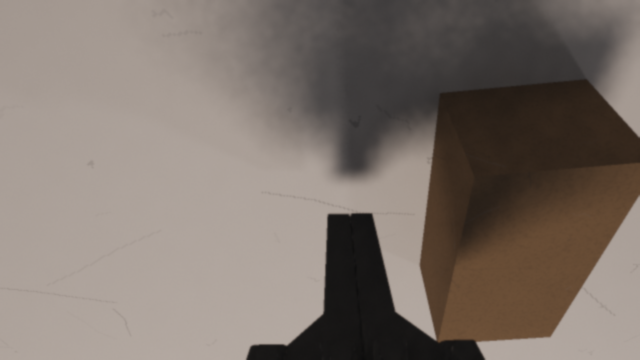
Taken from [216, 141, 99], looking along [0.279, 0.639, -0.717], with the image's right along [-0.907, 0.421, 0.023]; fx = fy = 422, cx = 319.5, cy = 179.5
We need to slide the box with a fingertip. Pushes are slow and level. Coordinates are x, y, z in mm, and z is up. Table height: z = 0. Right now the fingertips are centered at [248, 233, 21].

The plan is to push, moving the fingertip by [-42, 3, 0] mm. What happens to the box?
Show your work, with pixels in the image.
The push goes from [348, 232] to [497, 195].
In the image, it goes mostly right.
The center of mass is at [501, 229]. Projected to the push's height, it's at [507, 242].
The push's line passes above the center of mass.
Pushing right, above the center of mass, turns it clockwise.
Answer: It slides, and turns clockwise by about 25° (seen from above).
